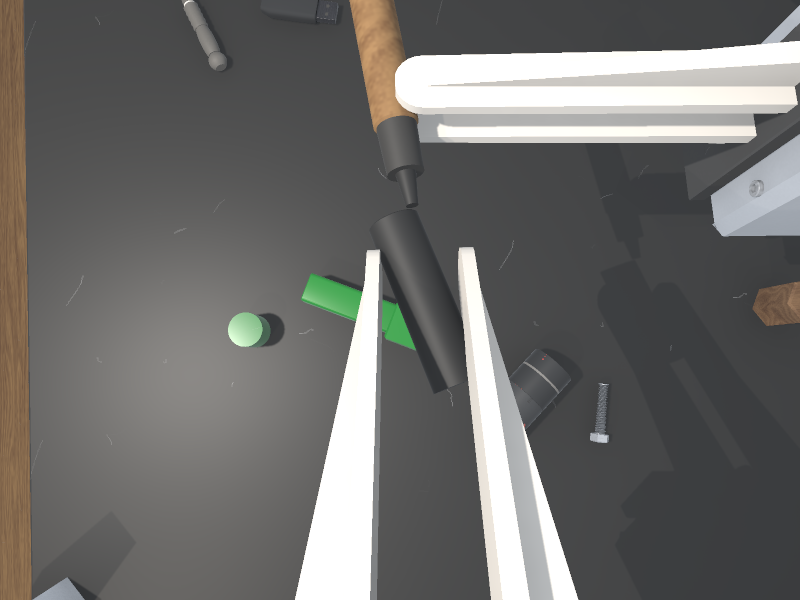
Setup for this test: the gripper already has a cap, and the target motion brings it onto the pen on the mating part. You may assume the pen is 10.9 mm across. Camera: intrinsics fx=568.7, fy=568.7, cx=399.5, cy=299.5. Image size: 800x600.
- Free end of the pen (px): x=412, y=205
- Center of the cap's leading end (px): x=393, y=221
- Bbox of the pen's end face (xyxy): [405, 202, 418, 208]
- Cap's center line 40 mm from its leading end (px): x=450, y=362
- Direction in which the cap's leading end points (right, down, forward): [-0.36, -0.91, 0.19]
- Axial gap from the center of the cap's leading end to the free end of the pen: 0.001 m
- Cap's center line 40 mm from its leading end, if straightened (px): x=421, y=371
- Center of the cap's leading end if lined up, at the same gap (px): x=413, y=210
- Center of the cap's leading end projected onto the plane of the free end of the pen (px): x=392, y=216
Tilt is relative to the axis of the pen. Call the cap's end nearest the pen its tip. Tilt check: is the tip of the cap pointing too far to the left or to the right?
left
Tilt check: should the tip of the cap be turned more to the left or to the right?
right
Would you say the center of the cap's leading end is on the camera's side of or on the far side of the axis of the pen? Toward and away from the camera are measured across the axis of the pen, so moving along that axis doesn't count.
Far side
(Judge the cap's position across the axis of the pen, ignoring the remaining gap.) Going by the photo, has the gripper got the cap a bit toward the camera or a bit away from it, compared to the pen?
A bit away from the camera, 5 mm.
